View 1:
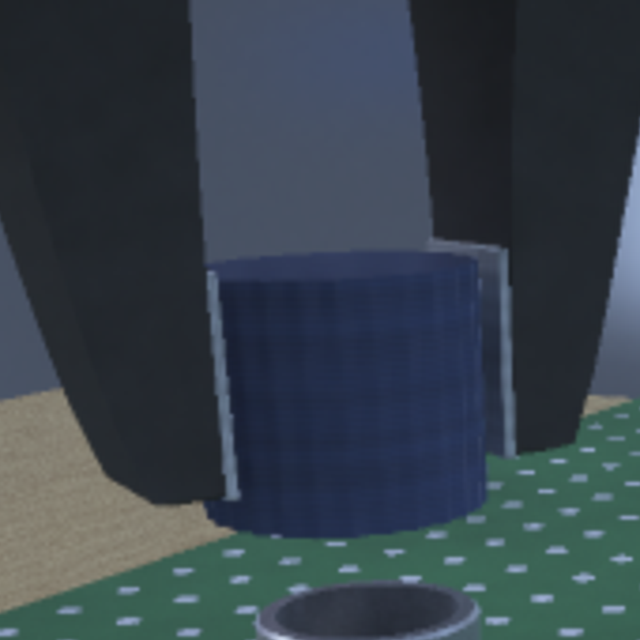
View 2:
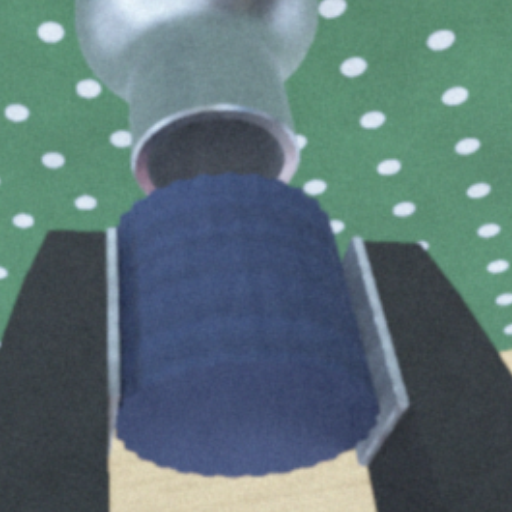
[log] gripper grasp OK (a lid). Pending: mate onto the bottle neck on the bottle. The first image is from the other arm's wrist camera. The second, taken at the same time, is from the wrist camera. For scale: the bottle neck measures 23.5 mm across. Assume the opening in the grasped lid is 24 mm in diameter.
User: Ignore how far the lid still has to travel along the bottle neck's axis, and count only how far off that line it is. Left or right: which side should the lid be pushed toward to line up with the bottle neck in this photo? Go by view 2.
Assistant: right

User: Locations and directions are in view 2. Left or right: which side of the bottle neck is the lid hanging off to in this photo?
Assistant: left

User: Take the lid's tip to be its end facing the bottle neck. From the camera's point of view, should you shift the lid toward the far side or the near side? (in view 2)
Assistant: The near side
